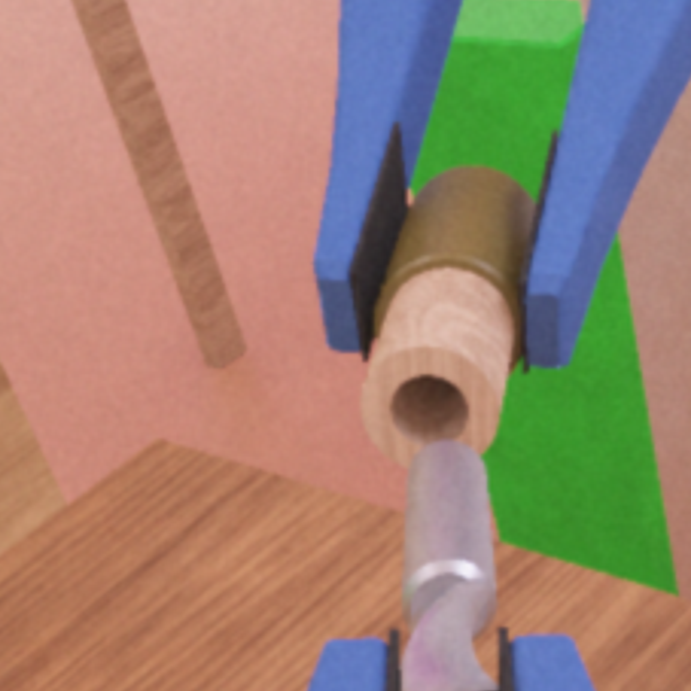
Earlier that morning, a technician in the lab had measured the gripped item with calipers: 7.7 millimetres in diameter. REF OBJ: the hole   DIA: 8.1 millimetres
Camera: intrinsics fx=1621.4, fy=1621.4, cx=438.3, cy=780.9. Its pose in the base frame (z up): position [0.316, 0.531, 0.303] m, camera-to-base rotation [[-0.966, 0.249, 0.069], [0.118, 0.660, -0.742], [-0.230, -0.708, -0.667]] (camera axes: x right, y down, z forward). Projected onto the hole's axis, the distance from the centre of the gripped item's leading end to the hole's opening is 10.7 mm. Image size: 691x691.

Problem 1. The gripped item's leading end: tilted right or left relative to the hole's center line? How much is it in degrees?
left, 4 deg
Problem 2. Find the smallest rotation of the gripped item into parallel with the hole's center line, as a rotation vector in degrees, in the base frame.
[-9, 3, -9]
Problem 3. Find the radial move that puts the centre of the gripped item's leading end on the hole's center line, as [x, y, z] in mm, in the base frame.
[2.5, -0.7, 1.9]
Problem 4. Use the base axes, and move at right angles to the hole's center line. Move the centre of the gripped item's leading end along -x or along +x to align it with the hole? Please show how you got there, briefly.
Move right ≈ -3.2 mm, along [-0.88, 0.23, -0.42]
Move farther from the camera ≈ -0.6 mm, along [0.43, -0.03, -0.90]
x: -3.2 × -0.88 + -0.6 × 0.43 = 2.6 mm
Answer: +x
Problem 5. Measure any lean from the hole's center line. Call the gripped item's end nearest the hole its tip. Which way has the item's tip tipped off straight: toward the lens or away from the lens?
Away from the lens, by 12°.
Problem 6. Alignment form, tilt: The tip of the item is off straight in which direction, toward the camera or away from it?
The tip is off straight by 12° away from the camera.
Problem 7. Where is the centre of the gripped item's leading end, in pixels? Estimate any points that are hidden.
(446, 476)
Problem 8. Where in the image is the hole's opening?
(429, 411)
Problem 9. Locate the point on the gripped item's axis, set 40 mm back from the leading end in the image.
(449, 647)
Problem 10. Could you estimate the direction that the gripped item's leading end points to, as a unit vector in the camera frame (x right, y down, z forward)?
[0.00, -0.49, 0.87]
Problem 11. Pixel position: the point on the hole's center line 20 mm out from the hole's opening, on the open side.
(403, 512)
